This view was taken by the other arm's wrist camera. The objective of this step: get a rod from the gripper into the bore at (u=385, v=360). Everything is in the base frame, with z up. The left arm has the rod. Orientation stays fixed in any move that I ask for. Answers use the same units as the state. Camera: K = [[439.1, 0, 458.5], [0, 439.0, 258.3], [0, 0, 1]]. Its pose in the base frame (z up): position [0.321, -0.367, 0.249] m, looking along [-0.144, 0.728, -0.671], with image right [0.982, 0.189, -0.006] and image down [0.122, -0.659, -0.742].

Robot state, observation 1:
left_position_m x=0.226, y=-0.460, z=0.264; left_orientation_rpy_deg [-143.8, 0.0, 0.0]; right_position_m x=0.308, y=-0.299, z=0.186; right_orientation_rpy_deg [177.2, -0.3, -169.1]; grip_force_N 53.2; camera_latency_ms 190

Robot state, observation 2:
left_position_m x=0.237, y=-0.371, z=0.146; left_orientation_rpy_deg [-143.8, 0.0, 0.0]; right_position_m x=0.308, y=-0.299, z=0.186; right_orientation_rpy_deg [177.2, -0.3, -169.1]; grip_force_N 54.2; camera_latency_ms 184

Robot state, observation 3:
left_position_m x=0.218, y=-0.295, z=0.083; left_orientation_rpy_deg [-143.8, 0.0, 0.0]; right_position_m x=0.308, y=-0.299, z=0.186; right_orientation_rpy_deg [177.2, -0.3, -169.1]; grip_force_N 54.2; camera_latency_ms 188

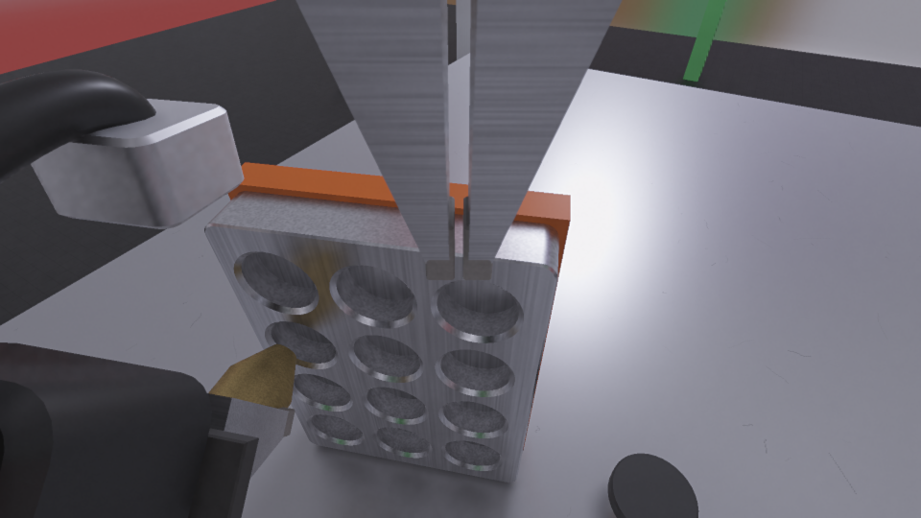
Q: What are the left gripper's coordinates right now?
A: x=0.218, y=-0.295, z=0.083
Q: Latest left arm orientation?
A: [-143.8, 0.0, 0.0]
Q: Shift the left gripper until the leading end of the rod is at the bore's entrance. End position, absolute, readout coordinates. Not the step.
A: x=0.262, y=-0.287, z=0.078
